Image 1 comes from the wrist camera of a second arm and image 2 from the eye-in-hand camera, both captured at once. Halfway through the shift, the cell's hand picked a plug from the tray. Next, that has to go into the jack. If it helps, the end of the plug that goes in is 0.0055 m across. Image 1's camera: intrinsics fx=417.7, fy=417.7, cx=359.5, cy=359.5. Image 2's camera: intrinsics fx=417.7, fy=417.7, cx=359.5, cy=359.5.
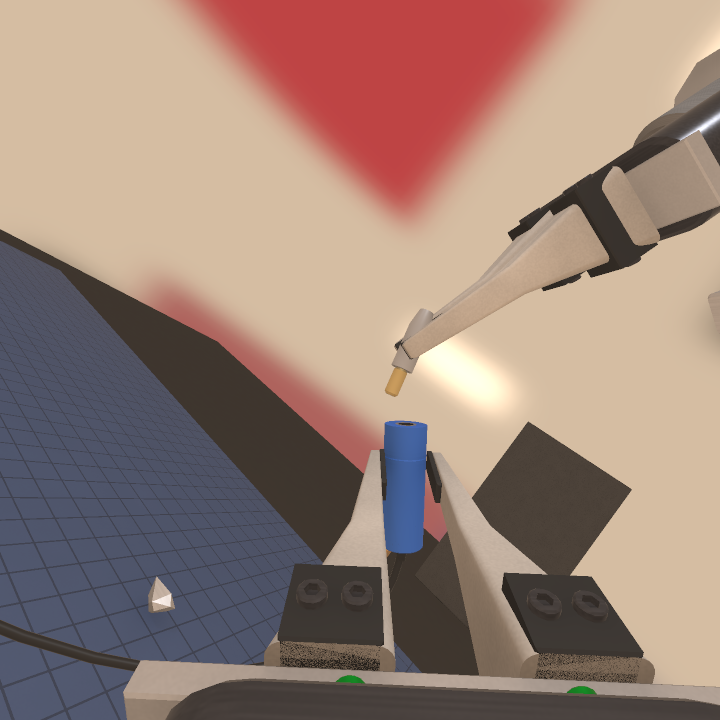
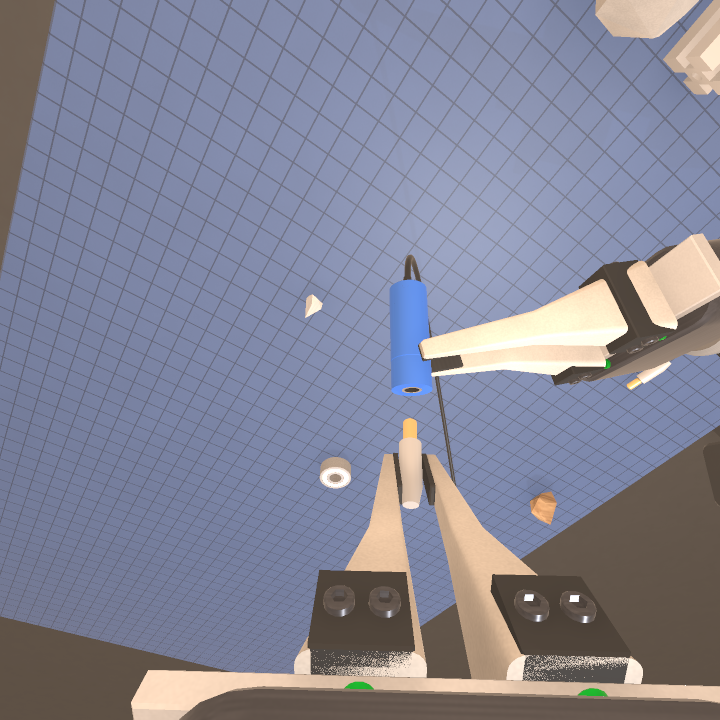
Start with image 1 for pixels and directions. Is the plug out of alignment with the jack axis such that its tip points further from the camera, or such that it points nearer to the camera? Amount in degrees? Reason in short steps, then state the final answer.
If it were straight, the plug would be seen about 85° from end-on
It's seen about 93° from end-on
Its back end leans 93 - 85 = 8° further from the camera, so its tip points nearer to the camera
Answer: Nearer, 8 deg

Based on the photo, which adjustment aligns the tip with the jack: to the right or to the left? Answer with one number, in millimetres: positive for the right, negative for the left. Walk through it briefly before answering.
Tip at (390, 394), jack at (405, 424)
Gap along the axis ≈ 11.1 mm
Pushed straight in, it lands at (389, 423)
Its miss has a component of 16.8 px to the left
Scale that way ≈ 2.59 px/mm
Offset = 16.8 / 2.59 = 6.5 mm
Answer: 6.5
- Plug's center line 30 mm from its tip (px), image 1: (420, 325)
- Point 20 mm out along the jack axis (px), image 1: (407, 372)
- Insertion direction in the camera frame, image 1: [-0.04, 1.00, 0.01]
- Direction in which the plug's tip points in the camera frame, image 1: [-0.41, 0.91, -0.10]
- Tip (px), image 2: (409, 421)
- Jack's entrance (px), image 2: (411, 390)
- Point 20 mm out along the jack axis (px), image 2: (413, 439)
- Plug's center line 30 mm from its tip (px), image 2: (410, 489)
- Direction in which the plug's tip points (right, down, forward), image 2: [0.08, -0.71, 0.70]
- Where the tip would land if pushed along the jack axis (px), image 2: (408, 394)
